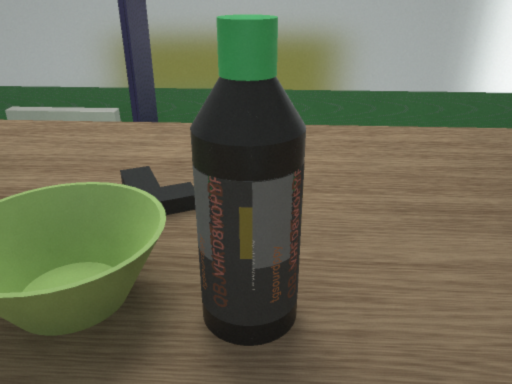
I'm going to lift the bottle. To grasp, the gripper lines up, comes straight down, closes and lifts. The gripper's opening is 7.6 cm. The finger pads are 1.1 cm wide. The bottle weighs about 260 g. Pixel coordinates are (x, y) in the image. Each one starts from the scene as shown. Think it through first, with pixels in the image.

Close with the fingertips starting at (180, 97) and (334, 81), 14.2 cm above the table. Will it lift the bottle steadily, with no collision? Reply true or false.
Way in: clear.
The fingers overlap it by 2.9 cm from their tips.
They meet a corner or a slope.
That's too steep for friction to hold.
Answer: false

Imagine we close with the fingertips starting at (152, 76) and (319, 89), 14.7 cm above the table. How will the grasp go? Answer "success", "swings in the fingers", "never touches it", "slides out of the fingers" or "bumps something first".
Way in: clear.
Between the pads: nothing. They close 0.6 cm to the side of it.
Answer: never touches it

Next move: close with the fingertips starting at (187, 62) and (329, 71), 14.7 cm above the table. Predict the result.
Way in: clear.
The fingers overlap it by 2.5 cm from their tips.
They only catch its edge, so the first finger pushes it aside.
Answer: A finger catches its edge, and pushes it aside.

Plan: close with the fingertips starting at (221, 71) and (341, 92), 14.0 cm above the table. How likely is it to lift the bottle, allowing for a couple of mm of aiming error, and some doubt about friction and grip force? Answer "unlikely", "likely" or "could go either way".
Way in: clear.
The fingers overlap it by 2.9 cm from their tips.
They only catch its edge, so the first finger pushes it aside.
Answer: unlikely

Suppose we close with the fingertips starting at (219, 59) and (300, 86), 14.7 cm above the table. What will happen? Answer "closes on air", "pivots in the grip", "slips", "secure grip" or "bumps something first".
Way in: clear.
The fingers overlap it by 2.4 cm from their tips.
Width at the pads: 2.7 cm
Once gripped, the pads press on it head-on.
Weight: about 260 g
Center of mass: (248, 210), 0.3 cm horizontally from the middle of where it's gripped
The pads can hold that.
Answer: secure grip
